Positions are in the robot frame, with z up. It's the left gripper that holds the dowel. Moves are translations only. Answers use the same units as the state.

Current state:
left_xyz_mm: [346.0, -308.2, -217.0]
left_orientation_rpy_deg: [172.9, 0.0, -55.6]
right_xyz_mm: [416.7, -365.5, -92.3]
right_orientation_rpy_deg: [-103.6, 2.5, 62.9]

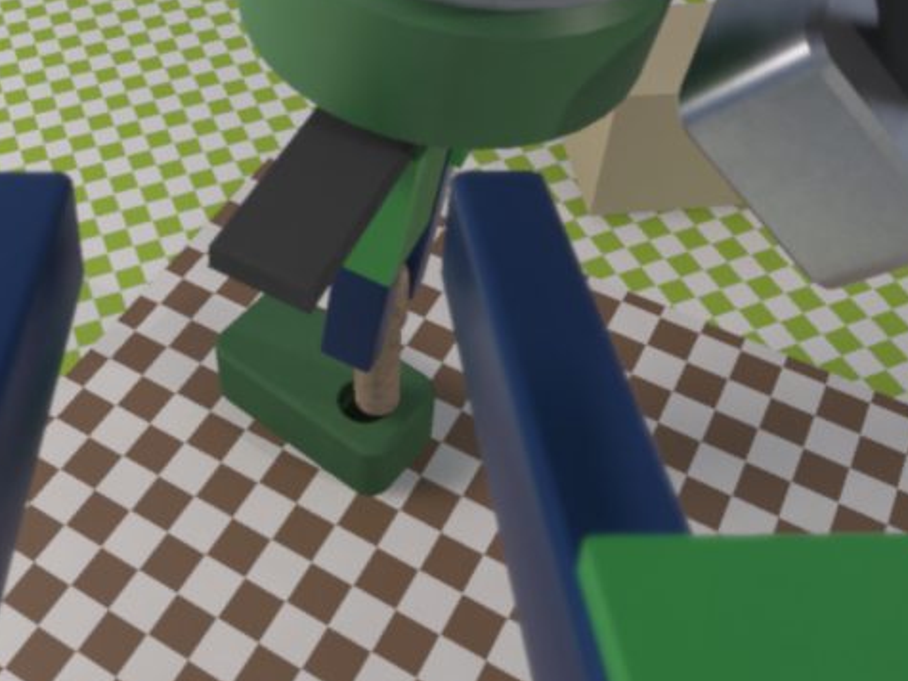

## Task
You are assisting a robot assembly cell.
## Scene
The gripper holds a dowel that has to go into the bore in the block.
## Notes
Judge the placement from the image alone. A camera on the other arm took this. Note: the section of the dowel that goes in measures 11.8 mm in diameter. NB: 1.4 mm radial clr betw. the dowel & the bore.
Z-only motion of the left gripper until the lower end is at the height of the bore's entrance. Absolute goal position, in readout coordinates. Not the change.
[346.0, -308.2, -220.9]
